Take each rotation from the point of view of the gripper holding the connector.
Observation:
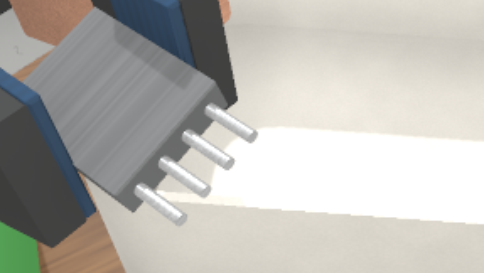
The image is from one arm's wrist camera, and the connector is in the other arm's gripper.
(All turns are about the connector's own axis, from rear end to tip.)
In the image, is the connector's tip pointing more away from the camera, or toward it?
Toward
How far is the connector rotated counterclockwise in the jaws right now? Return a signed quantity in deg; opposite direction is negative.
-16
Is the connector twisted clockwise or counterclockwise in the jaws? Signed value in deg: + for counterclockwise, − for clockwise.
-16
